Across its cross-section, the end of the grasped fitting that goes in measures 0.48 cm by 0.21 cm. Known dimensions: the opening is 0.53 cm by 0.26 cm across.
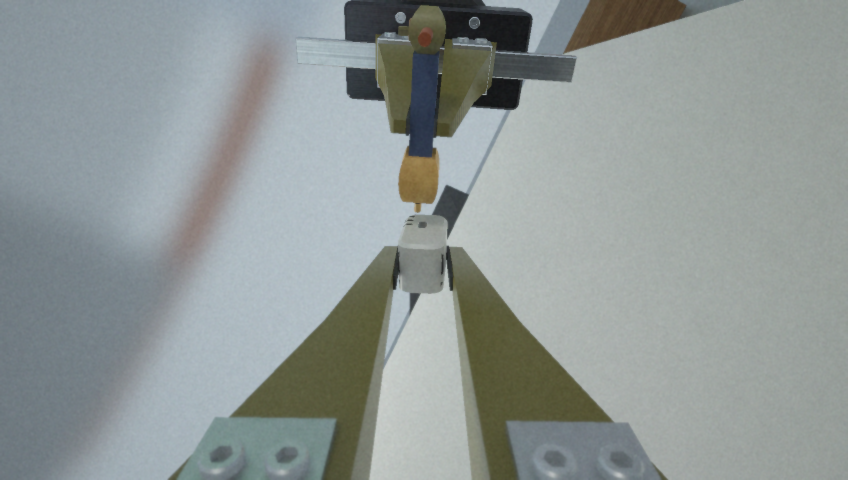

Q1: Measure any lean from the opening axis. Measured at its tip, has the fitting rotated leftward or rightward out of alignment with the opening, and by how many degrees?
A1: Leftward, 3.1°
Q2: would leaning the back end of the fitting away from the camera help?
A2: yes
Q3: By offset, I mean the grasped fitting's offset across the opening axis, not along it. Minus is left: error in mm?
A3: -1.6 mm
